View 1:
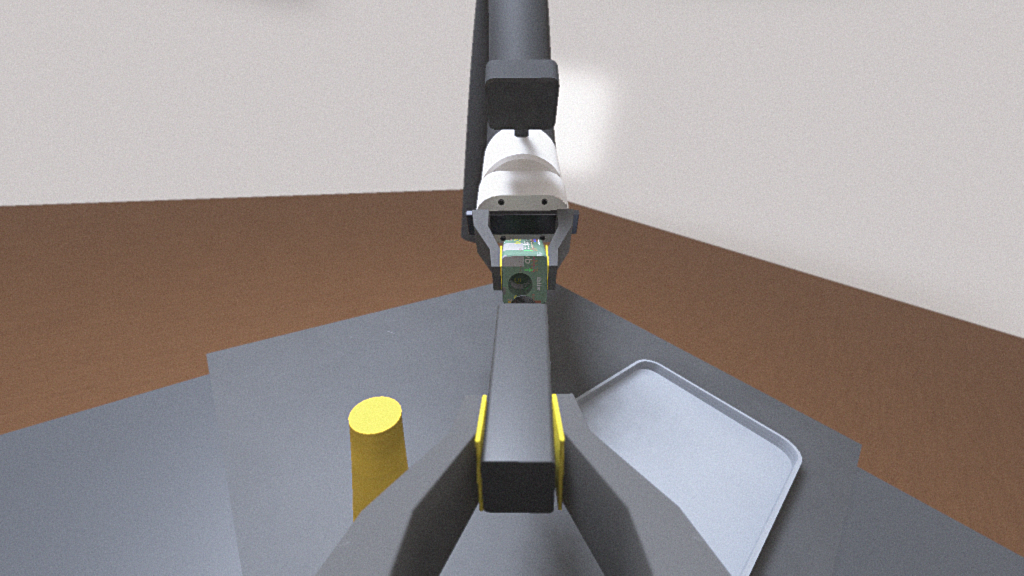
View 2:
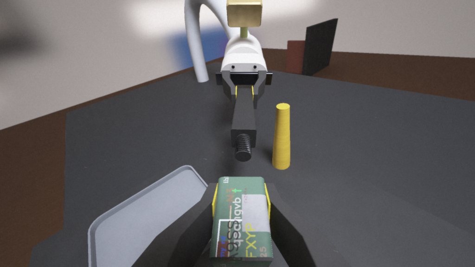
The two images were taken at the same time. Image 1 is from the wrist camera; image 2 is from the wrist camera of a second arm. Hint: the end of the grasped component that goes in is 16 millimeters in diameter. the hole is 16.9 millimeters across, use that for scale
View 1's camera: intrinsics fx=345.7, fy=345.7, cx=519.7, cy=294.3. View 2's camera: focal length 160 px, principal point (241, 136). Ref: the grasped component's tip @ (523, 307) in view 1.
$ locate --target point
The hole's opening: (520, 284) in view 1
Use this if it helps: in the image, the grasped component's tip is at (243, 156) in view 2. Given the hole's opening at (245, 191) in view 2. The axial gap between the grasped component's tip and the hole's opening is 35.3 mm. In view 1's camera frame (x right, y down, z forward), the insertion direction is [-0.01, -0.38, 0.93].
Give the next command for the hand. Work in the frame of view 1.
Shift the grasped component 1 mm left and 1 mm closer to the camera. Then push it straight in.
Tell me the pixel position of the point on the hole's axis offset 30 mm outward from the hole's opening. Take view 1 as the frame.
(520, 302)
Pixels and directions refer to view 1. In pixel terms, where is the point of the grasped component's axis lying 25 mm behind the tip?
(522, 327)
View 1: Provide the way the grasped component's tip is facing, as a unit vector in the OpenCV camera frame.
[0.02, -0.38, 0.92]
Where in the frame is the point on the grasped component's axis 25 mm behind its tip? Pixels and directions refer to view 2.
(243, 138)
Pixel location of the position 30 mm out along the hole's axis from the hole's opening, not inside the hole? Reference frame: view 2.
(244, 160)
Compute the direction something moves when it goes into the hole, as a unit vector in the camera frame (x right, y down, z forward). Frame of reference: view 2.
[0.00, 0.68, -0.74]
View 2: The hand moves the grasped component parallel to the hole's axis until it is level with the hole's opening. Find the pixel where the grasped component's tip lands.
(243, 192)
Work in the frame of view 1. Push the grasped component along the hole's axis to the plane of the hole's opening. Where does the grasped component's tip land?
(522, 286)
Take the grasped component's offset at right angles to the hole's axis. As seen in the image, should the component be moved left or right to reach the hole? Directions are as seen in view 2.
Right
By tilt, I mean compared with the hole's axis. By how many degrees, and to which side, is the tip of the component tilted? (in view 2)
2° to the left
